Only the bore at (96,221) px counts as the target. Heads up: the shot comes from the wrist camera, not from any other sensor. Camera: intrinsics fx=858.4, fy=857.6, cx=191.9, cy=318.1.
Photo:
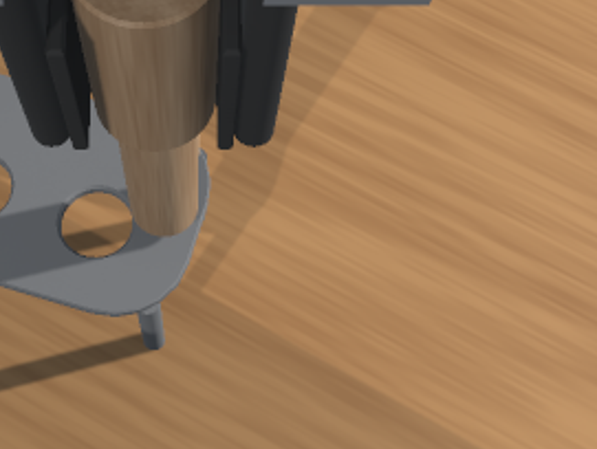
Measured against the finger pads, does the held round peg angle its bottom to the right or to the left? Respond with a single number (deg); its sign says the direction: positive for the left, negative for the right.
0

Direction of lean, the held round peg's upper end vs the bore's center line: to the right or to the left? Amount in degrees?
0 deg
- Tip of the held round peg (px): (164, 205)
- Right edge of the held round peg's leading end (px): (197, 199)
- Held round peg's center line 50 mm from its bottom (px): (152, 63)
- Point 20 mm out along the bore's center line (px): (83, 179)
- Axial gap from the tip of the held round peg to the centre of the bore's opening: 3.2 mm
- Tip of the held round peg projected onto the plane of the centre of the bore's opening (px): (164, 211)
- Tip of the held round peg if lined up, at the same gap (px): (94, 215)
